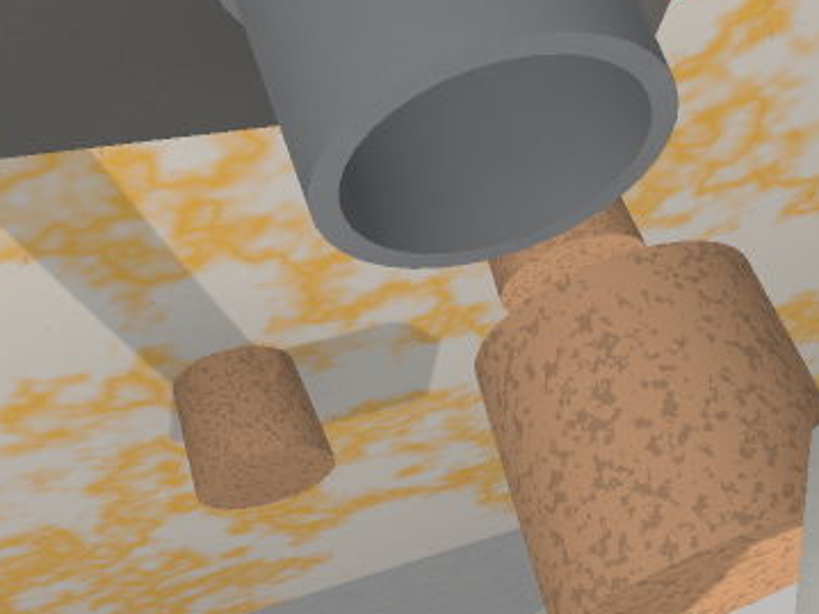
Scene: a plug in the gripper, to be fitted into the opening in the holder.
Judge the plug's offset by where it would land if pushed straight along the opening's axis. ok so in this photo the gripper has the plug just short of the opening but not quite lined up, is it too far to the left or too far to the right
too far to the right
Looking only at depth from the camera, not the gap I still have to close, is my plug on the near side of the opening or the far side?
It's on the far side.
